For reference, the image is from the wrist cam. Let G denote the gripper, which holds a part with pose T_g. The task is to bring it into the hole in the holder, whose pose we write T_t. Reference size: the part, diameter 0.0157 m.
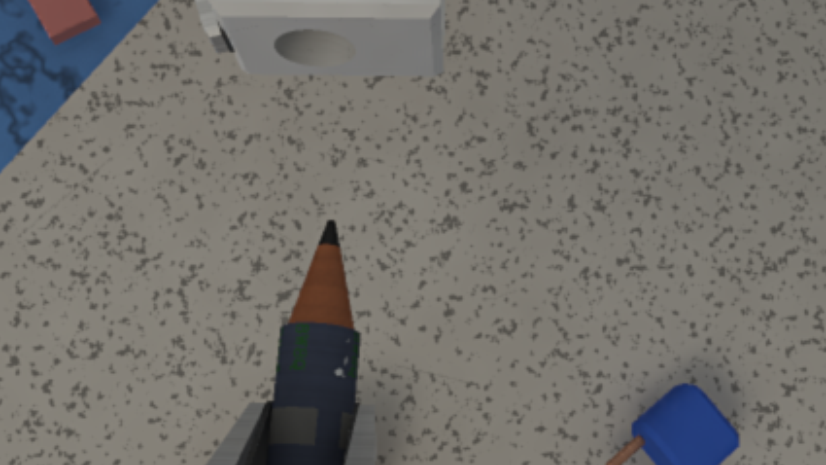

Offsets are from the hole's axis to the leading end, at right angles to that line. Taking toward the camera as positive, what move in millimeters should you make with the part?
2.6 mm
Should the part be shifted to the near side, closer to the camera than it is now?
Yes
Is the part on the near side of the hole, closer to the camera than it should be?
No
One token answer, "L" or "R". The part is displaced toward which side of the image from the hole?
R
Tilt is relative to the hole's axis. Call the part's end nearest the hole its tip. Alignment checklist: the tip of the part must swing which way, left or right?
left
